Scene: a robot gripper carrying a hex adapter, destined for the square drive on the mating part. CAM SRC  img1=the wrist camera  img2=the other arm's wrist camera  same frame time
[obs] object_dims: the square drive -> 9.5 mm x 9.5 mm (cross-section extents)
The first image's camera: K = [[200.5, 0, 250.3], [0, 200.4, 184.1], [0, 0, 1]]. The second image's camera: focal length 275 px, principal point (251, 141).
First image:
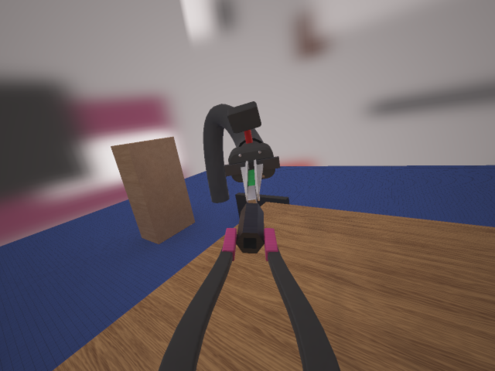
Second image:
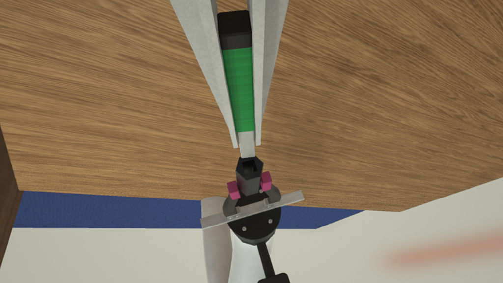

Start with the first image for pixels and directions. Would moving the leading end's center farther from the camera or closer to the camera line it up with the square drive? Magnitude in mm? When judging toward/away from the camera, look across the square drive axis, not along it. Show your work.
The first image: leading end at (252, 211), square drive at (252, 203)
The second image: leading end at (249, 166), square drive at (247, 151)
Let g be the gap along the axis, d the offset away from the first image's camera, and s the offset to the right in the first image
s ≈ -0.2 mm
In the first image it looks 8.1 mm out along the axis: 0.46 g + 0.89 d = 8.1
In the second image it looks 11.7 mm out along the axis: 0.39 g - 0.91 d - 0.14 s = 11.7
Solving: g = 23.2 mm, d = -2.9 mm
Final answer: 2.9 mm farther
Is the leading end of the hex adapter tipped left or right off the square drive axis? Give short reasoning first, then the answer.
Leading end at (252, 211)
30 mm back along its center line: (250, 229)
If it were straight, that would be at (252, 229)
The difference has a component of 1.5 px left
At about 1.2 px/mm, that's 1.5 / 1.2 = 1.2 mm
Its rear end leans asin(1.2 / 30) = 2° that way, so its leading end points right
Final answer: right
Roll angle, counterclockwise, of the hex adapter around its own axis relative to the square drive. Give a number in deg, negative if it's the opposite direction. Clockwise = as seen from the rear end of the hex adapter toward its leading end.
-10
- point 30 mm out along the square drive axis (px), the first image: (252, 217)
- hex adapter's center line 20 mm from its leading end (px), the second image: (249, 174)
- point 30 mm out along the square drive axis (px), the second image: (249, 165)
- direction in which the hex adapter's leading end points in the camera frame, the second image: [0.01, -0.42, -0.91]
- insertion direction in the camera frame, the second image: [-0.03, -0.42, -0.91]
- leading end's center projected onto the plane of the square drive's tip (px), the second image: (248, 155)
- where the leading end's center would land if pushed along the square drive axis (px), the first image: (252, 200)
